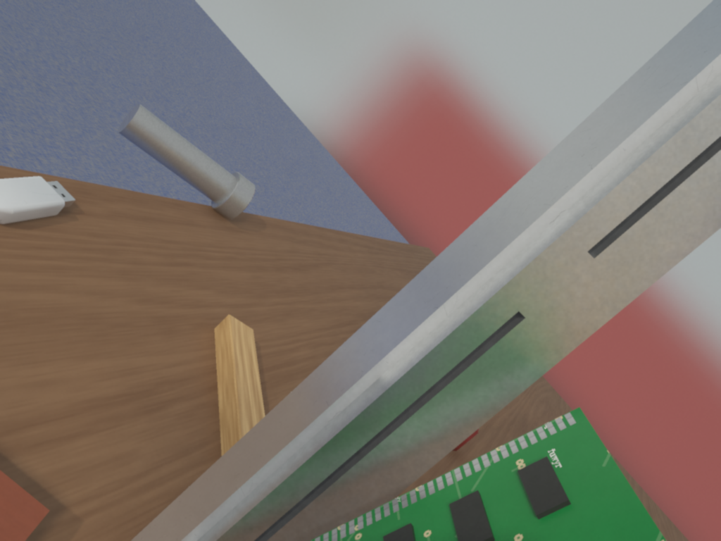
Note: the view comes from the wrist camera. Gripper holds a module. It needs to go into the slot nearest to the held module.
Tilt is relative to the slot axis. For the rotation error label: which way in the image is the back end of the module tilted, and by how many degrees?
Right, 2.2°
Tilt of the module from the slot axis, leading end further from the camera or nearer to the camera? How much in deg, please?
0.3 deg nearer
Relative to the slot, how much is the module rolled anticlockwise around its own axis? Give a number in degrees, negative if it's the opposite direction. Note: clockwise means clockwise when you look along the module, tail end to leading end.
-15.7
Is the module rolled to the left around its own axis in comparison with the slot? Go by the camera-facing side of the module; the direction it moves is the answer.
No
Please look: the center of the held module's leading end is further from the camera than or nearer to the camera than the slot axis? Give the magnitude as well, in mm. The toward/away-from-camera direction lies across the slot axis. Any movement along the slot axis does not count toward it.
7.2 mm further
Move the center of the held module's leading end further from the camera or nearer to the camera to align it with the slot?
Nearer
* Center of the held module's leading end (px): x=376, y=510
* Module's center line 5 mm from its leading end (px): x=378, y=528
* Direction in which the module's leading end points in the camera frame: [-0.04, -0.35, 0.94]
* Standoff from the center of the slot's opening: 8.2 mm
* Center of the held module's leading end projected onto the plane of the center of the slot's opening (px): x=375, y=484
